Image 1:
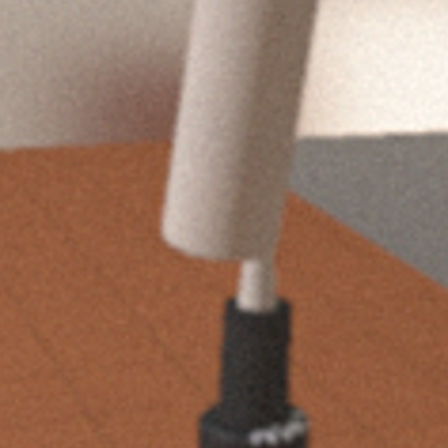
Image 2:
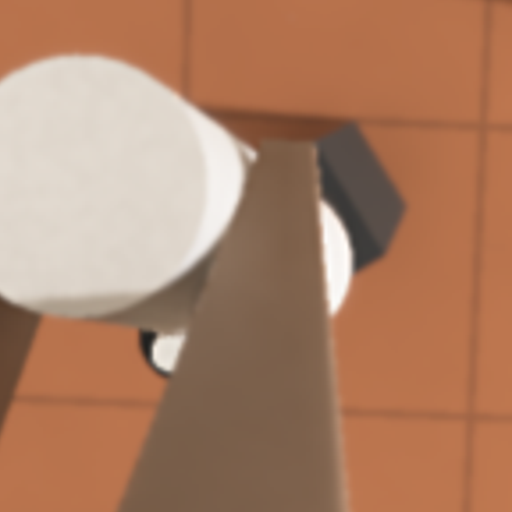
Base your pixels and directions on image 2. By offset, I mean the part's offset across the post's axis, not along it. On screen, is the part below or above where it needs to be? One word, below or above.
above
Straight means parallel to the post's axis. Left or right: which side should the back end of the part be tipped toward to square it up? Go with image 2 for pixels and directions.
Right
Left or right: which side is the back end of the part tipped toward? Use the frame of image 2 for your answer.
Left
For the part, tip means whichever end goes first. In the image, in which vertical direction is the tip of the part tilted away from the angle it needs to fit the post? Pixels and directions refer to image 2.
Down
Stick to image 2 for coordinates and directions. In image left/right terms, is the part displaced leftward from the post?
No
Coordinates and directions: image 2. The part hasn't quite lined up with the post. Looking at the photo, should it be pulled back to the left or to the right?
It should be pulled back to the left.
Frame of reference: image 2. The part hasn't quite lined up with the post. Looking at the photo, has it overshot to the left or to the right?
It has overshot to the right.
